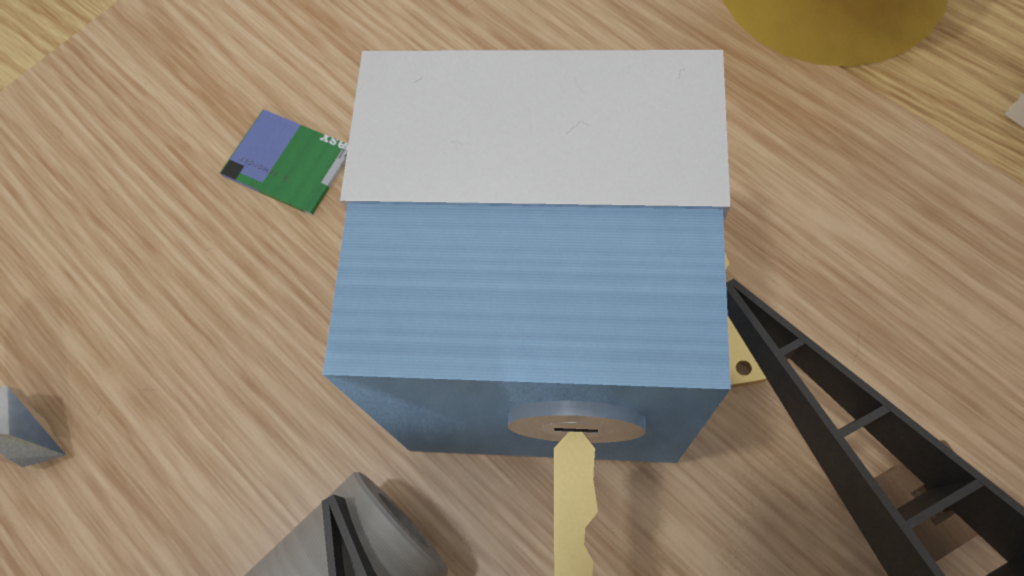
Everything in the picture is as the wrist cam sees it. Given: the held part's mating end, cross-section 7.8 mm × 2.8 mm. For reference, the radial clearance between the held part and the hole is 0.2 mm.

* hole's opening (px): [576, 430]
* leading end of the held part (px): [575, 433]
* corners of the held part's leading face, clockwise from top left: [568, 431], [581, 431], [581, 434], [569, 434]
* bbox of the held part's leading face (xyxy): [568, 431, 581, 434]
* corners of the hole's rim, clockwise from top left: [554, 427], [598, 429], [597, 432], [554, 430]
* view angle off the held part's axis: 79.2°
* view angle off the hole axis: 78.9°
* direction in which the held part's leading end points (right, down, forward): [0.02, -0.93, 0.36]
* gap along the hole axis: 1.6 mm
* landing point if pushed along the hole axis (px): [575, 424]
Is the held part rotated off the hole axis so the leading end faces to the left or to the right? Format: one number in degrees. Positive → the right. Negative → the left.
-2.3
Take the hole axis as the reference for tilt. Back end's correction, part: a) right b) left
b
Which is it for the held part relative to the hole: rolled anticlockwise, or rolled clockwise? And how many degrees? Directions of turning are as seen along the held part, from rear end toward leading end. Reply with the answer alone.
0.0°
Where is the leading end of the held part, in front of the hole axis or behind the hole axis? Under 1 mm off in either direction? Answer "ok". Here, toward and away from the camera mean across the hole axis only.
in front
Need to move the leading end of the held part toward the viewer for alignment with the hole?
no
